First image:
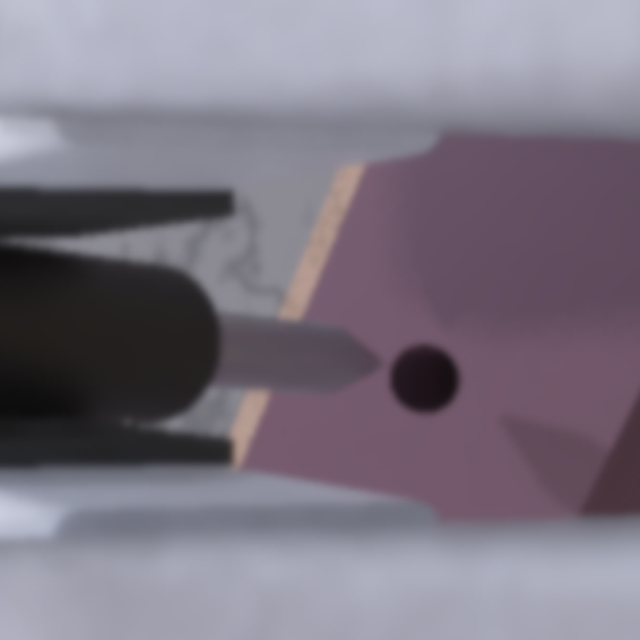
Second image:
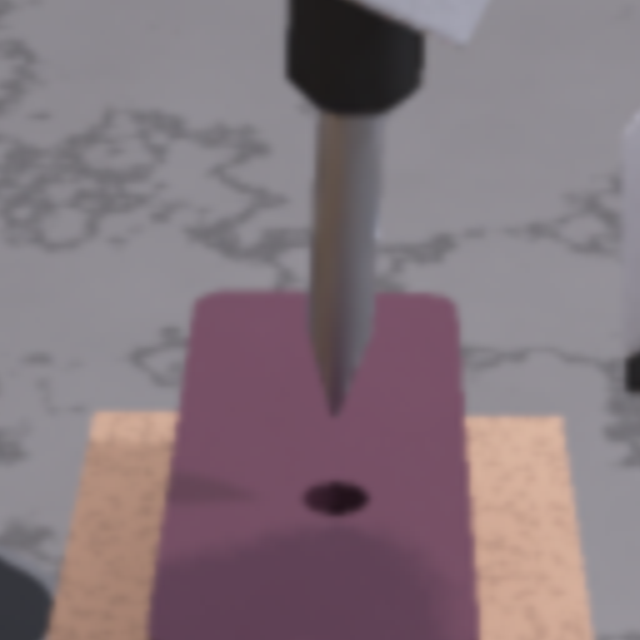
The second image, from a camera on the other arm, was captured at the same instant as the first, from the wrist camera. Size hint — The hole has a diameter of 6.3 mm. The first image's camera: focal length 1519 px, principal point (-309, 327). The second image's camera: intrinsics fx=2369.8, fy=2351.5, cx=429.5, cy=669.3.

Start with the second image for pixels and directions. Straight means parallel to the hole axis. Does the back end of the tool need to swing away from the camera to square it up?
Yes
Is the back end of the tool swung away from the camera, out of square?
No
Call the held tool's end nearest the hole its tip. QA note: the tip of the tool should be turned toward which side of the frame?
Right
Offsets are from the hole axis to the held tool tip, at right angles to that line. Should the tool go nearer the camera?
No
